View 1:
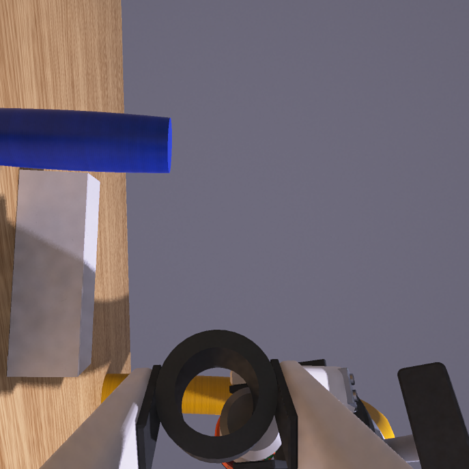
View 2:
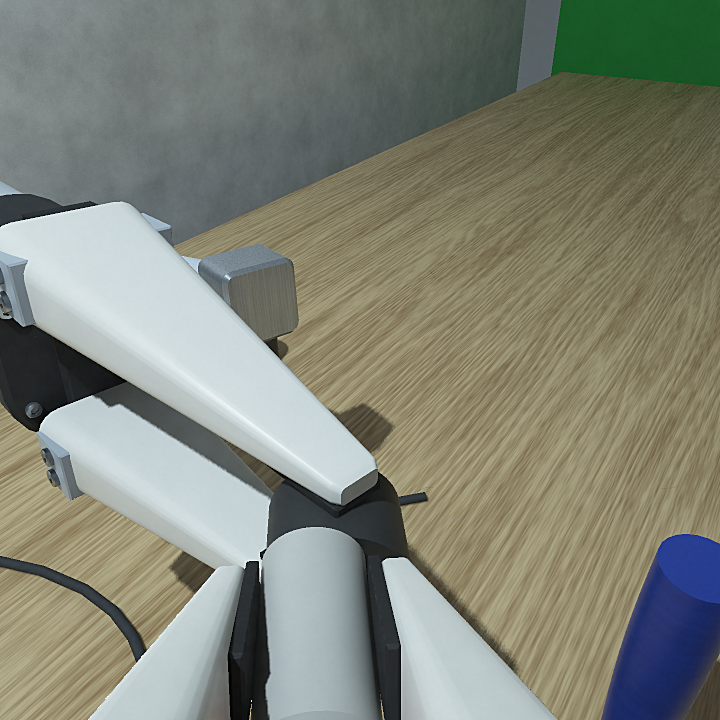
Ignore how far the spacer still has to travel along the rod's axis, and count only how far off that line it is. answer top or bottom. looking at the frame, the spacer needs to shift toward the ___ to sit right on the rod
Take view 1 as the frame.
bottom
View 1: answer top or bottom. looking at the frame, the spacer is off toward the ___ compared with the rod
top
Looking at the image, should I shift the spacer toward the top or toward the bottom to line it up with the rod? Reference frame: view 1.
Shift it toward the bottom of the image.
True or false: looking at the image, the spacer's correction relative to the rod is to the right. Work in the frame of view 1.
True
